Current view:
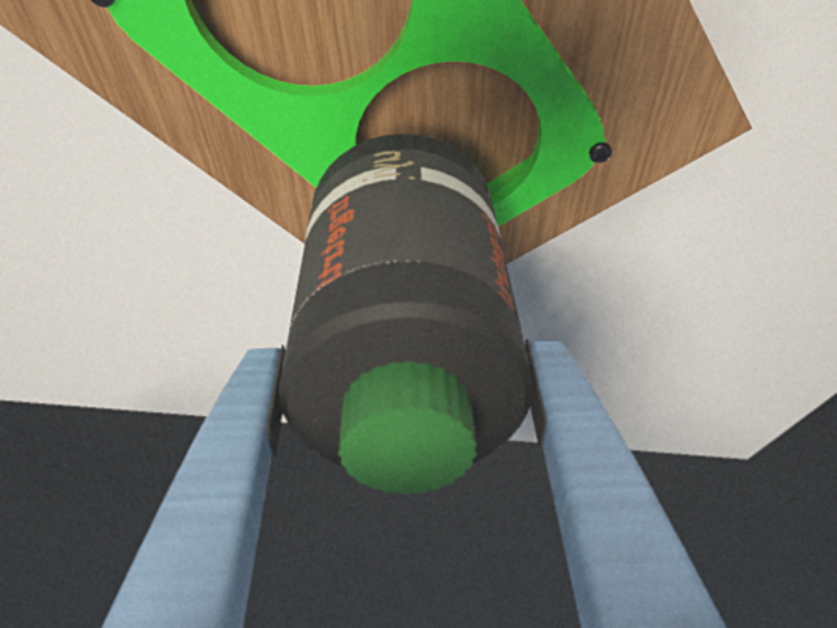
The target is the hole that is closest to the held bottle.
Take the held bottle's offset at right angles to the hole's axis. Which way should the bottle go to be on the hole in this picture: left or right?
right
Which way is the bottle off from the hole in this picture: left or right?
left
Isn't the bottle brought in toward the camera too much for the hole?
No
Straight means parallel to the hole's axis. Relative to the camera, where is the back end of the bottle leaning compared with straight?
Toward the camera
